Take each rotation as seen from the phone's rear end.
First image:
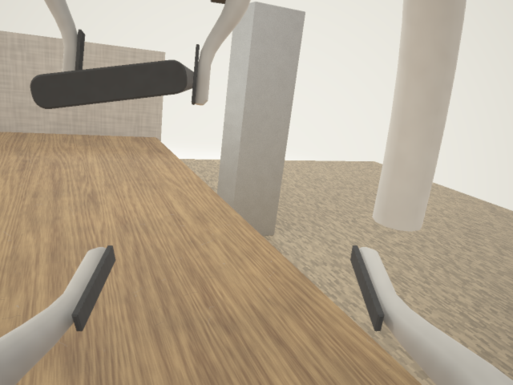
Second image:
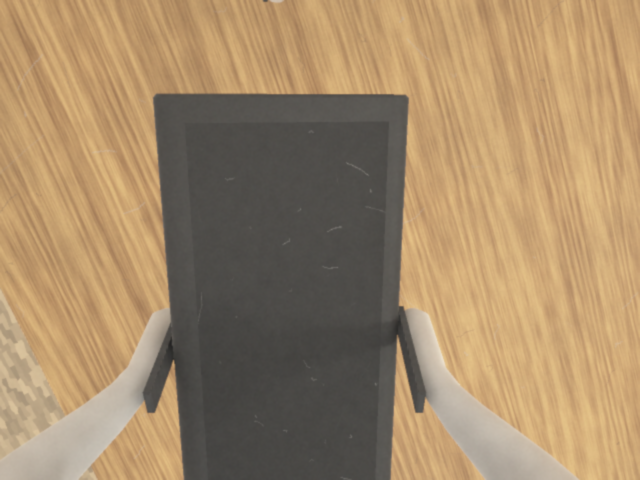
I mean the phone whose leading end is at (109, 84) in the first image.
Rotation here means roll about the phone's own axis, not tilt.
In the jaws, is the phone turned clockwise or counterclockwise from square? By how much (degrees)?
13 deg clockwise

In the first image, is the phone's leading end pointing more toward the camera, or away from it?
toward
